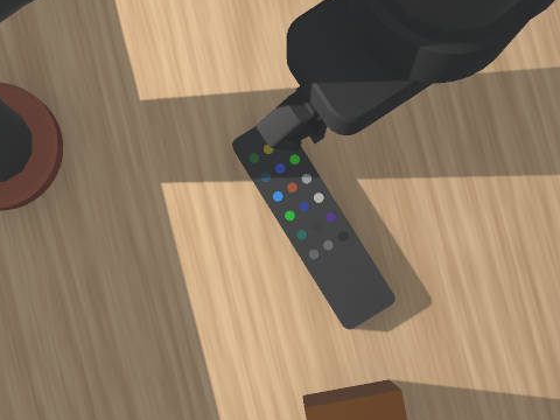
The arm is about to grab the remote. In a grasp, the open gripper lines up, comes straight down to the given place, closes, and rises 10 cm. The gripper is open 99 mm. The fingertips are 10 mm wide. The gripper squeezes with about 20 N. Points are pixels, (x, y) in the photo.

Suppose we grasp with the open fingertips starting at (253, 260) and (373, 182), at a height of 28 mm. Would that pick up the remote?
No.
